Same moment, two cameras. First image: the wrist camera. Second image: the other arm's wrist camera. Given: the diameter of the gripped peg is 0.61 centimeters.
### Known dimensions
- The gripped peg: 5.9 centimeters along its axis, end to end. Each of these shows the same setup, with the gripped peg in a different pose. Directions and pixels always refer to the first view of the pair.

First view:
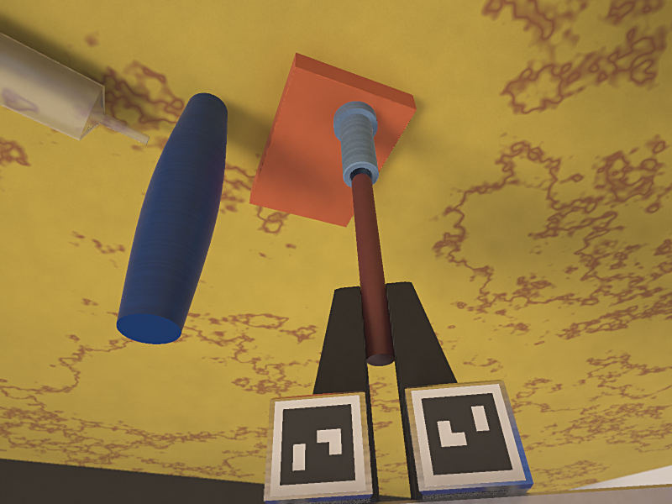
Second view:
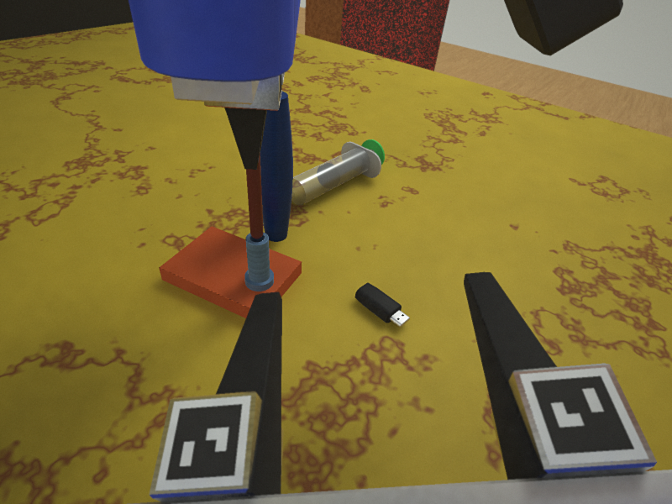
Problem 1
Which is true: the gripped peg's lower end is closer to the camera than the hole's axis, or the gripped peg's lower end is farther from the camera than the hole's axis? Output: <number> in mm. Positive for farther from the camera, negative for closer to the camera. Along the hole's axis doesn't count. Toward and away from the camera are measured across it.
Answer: 0.0
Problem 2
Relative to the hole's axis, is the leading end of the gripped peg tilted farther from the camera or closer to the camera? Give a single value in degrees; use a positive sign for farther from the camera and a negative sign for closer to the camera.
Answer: 0
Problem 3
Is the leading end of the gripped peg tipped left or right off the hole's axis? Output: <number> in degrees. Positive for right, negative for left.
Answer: 0
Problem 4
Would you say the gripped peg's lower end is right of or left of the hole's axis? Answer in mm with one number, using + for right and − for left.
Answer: 0.0
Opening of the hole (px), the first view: (361, 176)
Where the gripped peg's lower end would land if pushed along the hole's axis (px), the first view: (361, 176)
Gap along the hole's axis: 0.1 mm

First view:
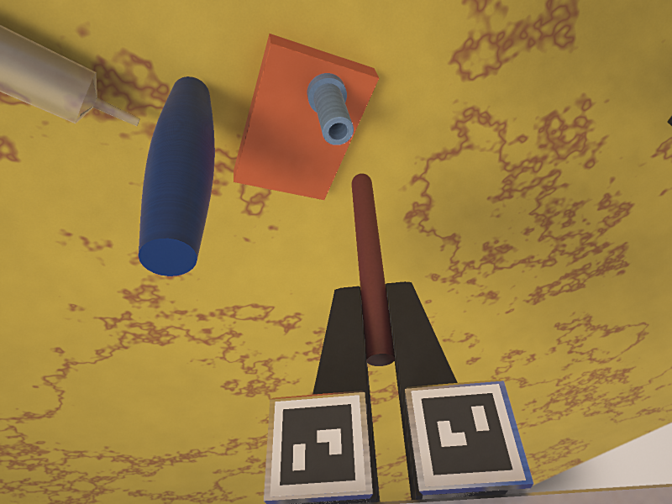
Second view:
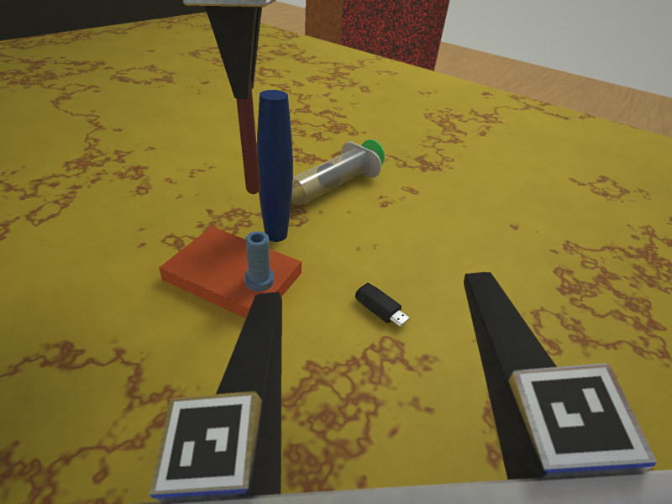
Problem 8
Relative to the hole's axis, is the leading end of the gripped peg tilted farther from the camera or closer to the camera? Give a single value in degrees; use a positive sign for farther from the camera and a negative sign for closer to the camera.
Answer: -2
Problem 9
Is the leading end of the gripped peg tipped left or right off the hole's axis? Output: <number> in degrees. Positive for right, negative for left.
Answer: 8
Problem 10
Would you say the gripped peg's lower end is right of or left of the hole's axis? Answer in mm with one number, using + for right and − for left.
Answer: 2.5
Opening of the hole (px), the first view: (338, 131)
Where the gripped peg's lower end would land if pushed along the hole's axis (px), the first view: (345, 130)
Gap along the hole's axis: 26.3 mm

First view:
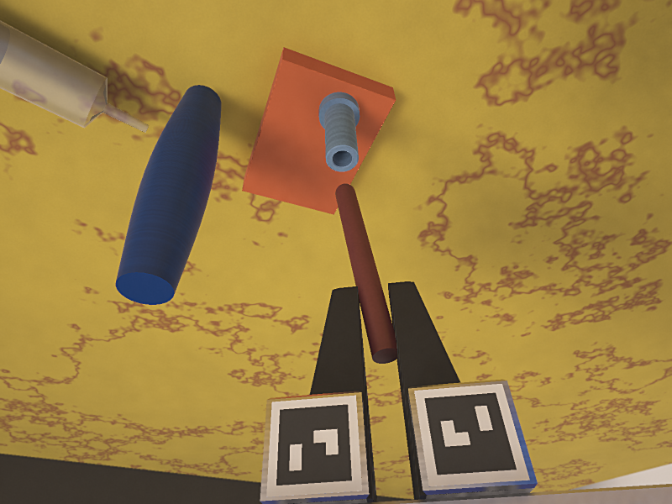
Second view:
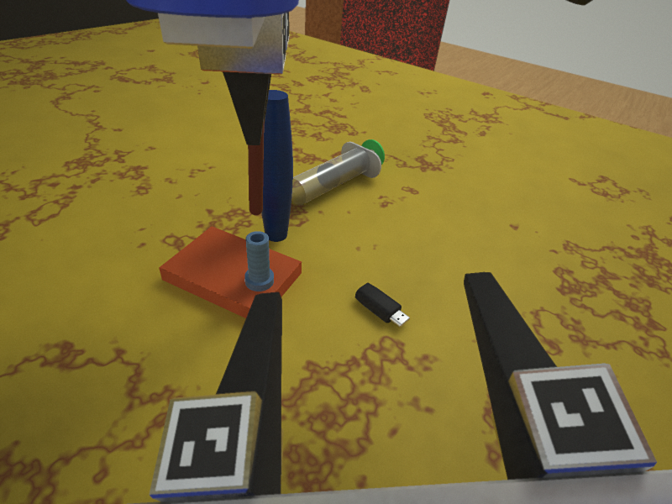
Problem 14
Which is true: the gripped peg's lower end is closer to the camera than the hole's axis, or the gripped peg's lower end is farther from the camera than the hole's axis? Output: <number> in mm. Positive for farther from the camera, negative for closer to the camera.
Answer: 0.0
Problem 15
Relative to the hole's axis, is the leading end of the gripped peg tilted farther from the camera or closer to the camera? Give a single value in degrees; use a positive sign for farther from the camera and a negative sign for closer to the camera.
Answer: 4
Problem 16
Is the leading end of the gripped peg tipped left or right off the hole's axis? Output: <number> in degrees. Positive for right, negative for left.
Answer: -6
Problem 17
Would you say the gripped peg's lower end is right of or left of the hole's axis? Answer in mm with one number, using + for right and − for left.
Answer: -0.1
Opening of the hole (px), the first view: (342, 159)
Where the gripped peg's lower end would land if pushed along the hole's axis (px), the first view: (341, 159)
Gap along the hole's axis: 13.8 mm

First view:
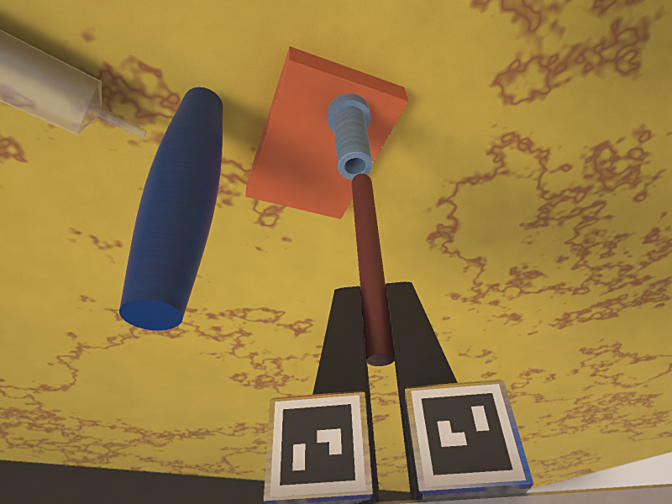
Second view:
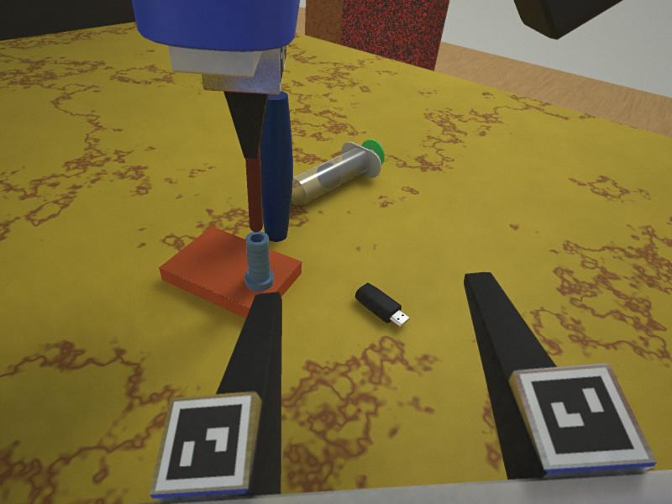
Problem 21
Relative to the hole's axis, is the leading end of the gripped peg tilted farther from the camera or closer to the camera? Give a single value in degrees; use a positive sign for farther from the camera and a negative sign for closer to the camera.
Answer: 0
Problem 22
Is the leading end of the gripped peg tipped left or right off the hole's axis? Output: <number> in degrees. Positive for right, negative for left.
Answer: 1
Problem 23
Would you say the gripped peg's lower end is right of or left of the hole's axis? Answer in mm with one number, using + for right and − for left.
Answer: 1.3
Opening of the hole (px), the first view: (355, 166)
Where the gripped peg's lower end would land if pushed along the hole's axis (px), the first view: (359, 166)
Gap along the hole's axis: 5.0 mm

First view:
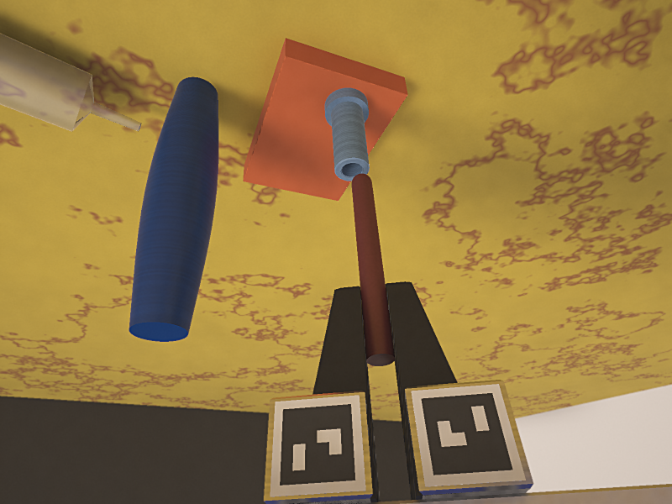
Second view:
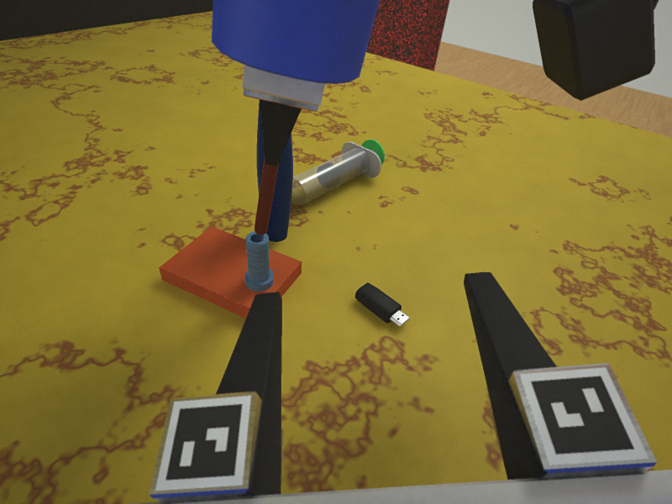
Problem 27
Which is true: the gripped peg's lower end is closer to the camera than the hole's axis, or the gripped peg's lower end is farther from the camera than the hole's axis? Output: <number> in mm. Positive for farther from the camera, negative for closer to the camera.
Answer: -1.8
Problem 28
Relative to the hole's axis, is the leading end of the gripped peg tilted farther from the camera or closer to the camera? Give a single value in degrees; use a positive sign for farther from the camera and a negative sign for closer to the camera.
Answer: 9
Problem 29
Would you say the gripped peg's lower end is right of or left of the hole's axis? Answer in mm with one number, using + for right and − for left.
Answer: 2.5
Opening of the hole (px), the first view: (352, 170)
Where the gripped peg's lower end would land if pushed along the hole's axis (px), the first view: (359, 165)
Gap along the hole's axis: 4.4 mm
